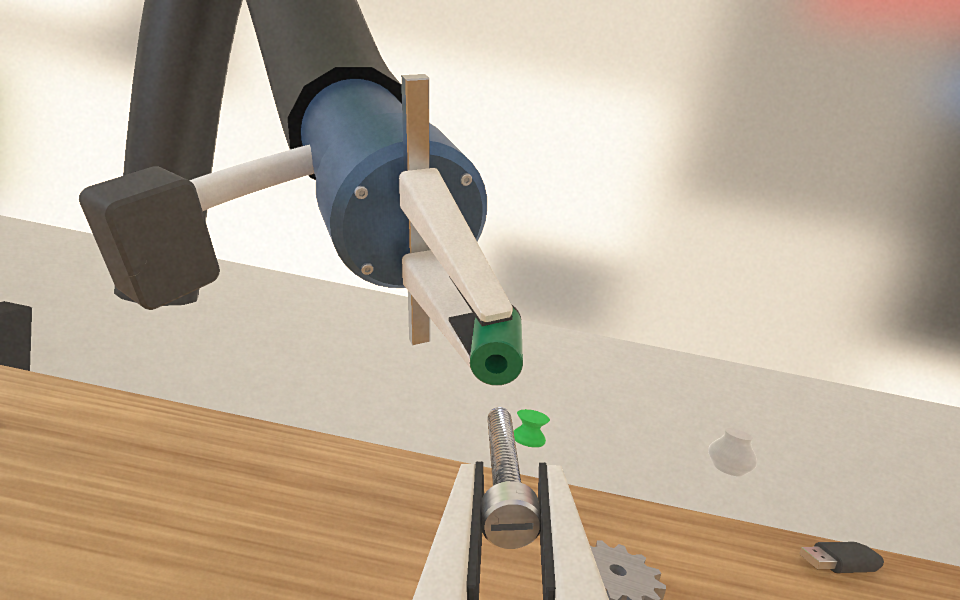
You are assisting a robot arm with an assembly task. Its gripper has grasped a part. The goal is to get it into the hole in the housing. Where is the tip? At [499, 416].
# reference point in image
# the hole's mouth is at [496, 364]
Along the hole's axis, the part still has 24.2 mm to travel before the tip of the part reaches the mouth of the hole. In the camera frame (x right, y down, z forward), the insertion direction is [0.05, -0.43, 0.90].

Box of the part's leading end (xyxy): [487, 406, 510, 426]
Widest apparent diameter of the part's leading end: 23 px
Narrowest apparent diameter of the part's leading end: 20 px
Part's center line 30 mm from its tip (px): [508, 496]
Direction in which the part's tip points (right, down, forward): [-0.03, -0.34, 0.94]
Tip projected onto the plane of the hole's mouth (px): [500, 364]
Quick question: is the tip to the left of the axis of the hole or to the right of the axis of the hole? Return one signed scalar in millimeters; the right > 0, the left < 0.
1.3
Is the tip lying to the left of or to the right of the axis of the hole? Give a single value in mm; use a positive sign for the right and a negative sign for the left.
1.3
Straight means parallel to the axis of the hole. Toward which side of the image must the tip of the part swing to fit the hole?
Right
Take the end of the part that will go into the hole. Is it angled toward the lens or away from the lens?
Away from the lens
